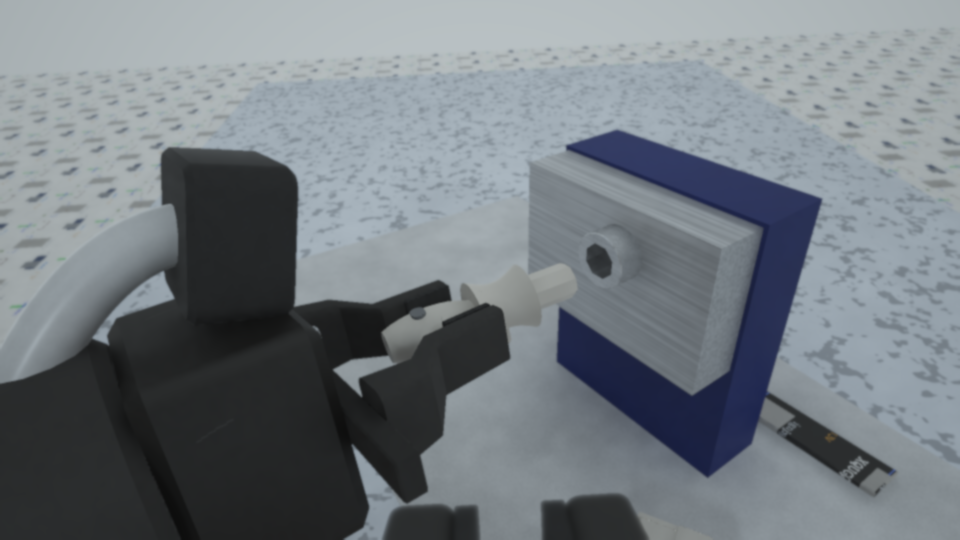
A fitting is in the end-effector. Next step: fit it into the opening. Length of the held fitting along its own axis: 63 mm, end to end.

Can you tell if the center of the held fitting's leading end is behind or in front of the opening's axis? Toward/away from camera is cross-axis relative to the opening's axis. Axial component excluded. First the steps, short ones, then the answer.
Tip at (569,279), opening at (598,261)
Gap along the axis ≈ 20.7 mm
Pushed straight in, it lands at (613,259)
Its miss has a component of 14.4 px toward the viewer
Scale that way ≈ 1.86 px/mm
Offset = 14.4 / 1.86 = 7.7 mm
So: In front

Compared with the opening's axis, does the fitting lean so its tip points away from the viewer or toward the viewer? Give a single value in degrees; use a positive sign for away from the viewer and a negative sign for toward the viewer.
-12
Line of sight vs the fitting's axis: 66 degrees
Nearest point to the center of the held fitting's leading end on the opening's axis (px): (555,280)
